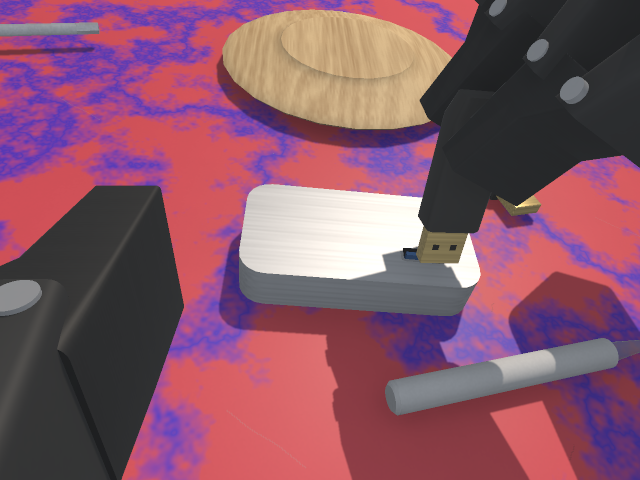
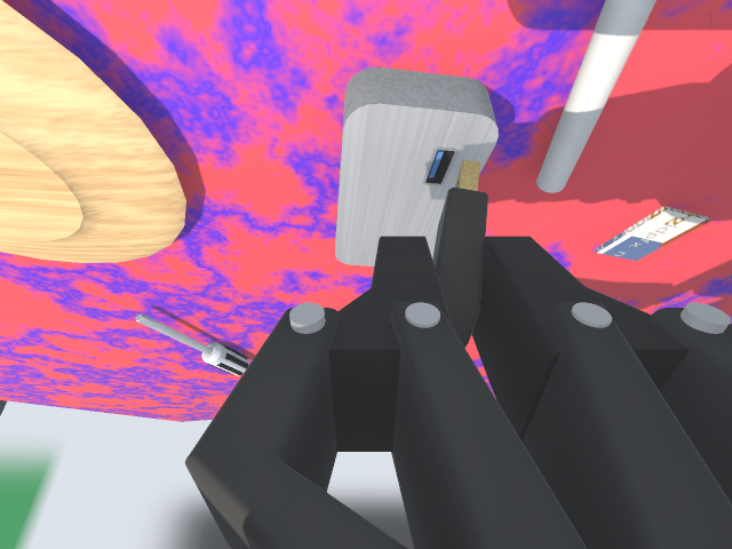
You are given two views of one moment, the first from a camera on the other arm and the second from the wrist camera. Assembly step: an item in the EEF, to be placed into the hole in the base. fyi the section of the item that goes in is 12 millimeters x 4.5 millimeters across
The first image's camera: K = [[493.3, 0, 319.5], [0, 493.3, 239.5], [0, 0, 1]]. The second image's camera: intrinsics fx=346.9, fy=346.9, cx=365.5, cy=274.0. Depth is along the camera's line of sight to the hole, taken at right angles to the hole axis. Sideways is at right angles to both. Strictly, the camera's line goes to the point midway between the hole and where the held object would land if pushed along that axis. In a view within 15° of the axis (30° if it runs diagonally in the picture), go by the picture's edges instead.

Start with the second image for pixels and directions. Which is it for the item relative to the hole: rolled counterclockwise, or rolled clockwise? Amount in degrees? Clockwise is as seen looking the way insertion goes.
Counterclockwise, 7°
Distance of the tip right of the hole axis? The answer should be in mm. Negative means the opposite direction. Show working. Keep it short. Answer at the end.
Tip at (466, 177), hole at (439, 167)
Gap along the axis ≈ 5.1 mm
Pushed straight in, it lands at (463, 164)
Its miss has a component of 24.3 px right
Scale that way ≈ 3.74 px/mm
Offset = 24.3 / 3.74 = 6.5 mm
=> +6.5
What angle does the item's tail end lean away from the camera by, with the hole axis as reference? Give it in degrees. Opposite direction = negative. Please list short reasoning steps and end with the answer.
If it were straight, the item would be seen about 47° from end-on
It's seen about 42° from end-on
Its tail end leans 47 - 42 = 5° closer to the camera, so its tip points farther from the camera
=> -5
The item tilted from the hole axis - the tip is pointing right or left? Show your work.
Tip at (466, 177)
30 mm back along its center line: (454, 269)
If it were straight, that would be at (484, 274)
The difference has a component of 28.7 px left
At about 4.57 px/mm, that's 28.7 / 4.57 = 6.3 mm
Its tail end leans asin(6.3 / 30) = 12° that way, so its tip points right
=> Right
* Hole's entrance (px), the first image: (422, 254)
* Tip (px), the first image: (436, 259)
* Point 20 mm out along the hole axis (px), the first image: (441, 207)
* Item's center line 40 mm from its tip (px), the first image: (475, 129)
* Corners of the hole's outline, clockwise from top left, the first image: (402, 247), (440, 250), (443, 262), (404, 258)
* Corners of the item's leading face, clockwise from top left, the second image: (463, 158), (480, 161), (468, 194), (452, 192)
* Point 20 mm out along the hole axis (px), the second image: (447, 224)
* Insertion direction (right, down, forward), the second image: [0.00, -0.87, 0.49]
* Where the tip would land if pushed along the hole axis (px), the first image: (432, 270)
